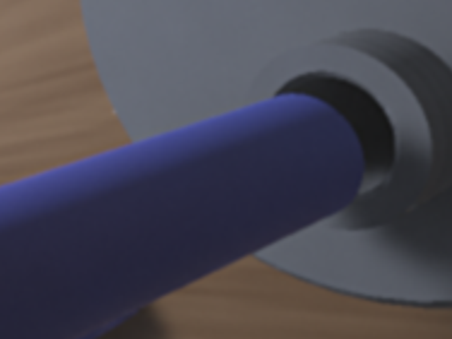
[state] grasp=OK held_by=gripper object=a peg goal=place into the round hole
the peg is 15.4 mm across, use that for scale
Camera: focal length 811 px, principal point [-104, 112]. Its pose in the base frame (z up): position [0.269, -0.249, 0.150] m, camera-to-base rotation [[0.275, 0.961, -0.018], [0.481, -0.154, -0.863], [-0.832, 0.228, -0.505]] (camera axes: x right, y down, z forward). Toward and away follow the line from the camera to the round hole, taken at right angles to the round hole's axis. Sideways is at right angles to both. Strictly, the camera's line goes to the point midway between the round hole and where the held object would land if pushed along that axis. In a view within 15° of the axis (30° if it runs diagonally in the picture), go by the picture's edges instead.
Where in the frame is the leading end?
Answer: [299, 156]

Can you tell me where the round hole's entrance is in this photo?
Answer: [327, 138]

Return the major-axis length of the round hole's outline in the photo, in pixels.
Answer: 130

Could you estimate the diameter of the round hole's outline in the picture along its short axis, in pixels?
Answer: 110

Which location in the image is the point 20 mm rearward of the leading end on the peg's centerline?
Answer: [193, 199]

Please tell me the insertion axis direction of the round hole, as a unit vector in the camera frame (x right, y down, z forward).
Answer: [0.83, -0.23, 0.51]

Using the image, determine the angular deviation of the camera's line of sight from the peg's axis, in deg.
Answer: 35

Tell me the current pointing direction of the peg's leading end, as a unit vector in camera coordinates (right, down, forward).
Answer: [0.83, -0.20, 0.52]

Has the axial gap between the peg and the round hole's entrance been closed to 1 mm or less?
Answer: No

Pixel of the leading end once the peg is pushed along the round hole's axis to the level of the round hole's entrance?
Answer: [335, 140]

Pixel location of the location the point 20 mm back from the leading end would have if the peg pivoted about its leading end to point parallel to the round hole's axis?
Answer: [191, 203]

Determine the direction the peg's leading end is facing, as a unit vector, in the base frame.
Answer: [0.02, -0.02, -1.00]

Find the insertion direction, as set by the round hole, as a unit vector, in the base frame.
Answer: [0.00, 0.00, -1.00]

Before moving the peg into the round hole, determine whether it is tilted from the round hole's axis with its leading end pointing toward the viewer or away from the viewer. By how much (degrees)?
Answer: 1 deg away

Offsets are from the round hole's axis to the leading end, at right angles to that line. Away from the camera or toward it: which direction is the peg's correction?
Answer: Away from the camera.

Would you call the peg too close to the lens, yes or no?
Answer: Yes

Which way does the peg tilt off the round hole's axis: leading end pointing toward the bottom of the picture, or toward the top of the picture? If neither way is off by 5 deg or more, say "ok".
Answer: ok

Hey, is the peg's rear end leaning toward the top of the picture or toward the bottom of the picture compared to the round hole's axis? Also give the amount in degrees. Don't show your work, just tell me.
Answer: 1 deg up

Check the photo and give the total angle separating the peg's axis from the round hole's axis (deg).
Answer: 2
